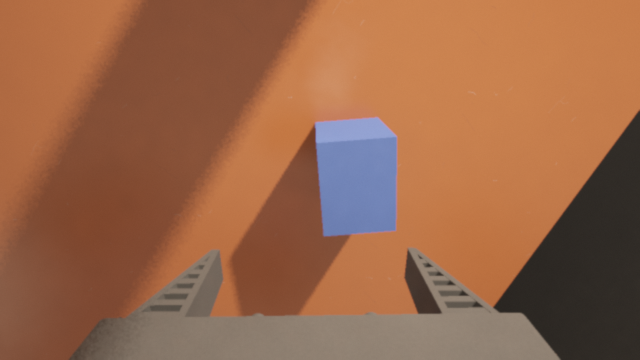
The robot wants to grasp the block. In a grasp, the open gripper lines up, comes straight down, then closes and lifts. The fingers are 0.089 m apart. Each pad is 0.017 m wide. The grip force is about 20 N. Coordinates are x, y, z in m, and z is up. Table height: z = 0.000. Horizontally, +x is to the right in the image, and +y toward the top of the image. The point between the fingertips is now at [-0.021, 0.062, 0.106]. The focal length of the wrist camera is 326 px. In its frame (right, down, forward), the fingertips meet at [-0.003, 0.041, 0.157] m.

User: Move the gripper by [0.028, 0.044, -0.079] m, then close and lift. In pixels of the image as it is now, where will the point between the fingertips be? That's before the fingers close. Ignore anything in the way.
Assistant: [356, 135]

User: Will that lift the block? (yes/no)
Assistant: yes

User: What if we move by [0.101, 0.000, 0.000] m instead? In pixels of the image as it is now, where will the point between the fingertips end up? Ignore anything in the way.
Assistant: [519, 261]

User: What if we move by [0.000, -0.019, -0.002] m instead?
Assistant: [314, 293]

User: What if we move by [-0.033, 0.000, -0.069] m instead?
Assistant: [264, 203]

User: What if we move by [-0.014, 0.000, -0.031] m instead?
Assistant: [289, 231]

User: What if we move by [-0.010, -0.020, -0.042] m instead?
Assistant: [297, 250]

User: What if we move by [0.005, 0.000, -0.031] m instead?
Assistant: [323, 230]

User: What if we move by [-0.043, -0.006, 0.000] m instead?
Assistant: [227, 275]

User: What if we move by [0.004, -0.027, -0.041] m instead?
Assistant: [321, 261]
